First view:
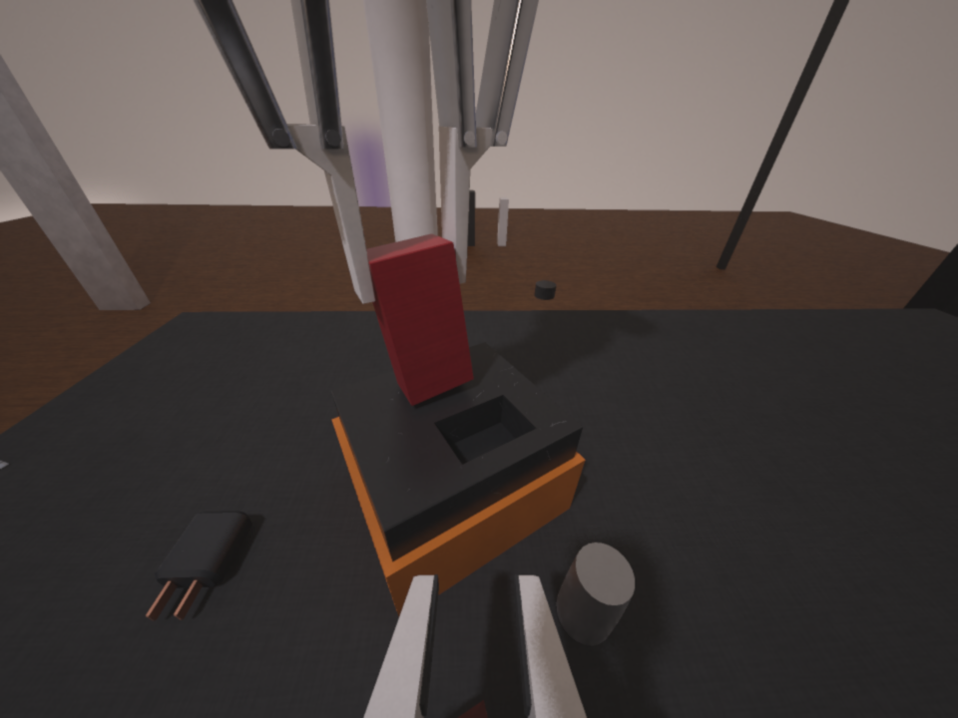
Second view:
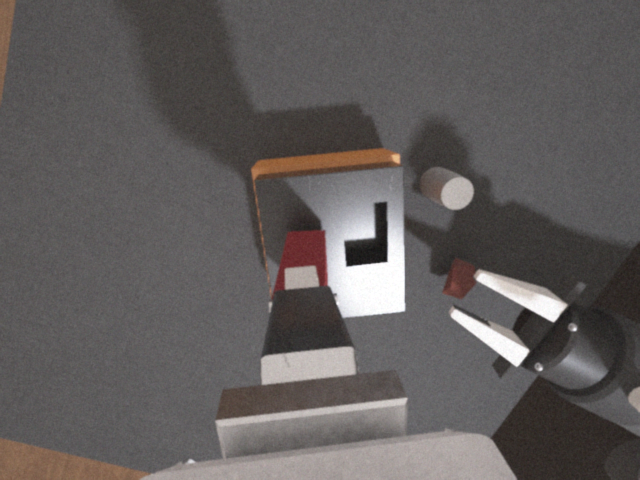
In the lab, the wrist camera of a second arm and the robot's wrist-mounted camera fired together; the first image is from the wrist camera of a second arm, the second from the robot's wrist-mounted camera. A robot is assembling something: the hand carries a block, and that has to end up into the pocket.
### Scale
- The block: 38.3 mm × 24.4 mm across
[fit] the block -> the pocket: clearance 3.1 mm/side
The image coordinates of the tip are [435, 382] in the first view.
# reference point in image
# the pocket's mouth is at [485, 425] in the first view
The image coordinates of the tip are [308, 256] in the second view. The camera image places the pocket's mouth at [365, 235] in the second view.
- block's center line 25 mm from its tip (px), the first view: [427, 346]
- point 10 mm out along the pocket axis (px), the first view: [485, 411]
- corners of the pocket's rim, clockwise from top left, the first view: [433, 422], [503, 394], [536, 428], [462, 464]
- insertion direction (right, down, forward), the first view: [-0.02, 0.82, 0.57]
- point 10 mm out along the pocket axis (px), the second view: [368, 240]
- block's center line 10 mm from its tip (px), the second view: [308, 263]
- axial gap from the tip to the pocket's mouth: 4.8 mm
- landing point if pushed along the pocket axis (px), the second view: [308, 253]
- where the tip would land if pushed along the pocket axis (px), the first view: [435, 388]
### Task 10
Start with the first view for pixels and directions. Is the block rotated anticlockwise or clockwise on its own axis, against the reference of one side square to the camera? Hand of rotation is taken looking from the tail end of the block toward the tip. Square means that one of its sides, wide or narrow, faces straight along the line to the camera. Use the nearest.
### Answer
anticlockwise
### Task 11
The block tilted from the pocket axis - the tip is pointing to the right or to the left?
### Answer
right
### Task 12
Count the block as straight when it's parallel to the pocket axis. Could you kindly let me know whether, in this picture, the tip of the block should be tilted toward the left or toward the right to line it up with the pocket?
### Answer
The tip should be tilted toward the left.
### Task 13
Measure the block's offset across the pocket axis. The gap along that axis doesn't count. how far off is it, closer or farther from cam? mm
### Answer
farther, 31.3 mm
